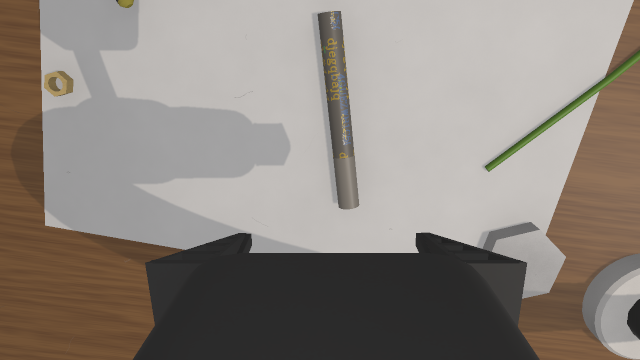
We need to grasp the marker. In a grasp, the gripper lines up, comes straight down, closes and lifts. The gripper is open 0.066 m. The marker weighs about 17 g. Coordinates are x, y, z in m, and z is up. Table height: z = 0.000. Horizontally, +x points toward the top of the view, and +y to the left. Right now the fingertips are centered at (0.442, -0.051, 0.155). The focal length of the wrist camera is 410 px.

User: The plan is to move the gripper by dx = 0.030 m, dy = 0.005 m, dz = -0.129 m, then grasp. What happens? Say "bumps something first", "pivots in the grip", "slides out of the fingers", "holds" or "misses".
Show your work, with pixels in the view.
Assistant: Open fingertips: (277, 117) and (374, 116)
Their height above the table: 0.027 m
Way in: clear.
Between the pads: nothing. They close 0.011 m short of it.
Answer: misses
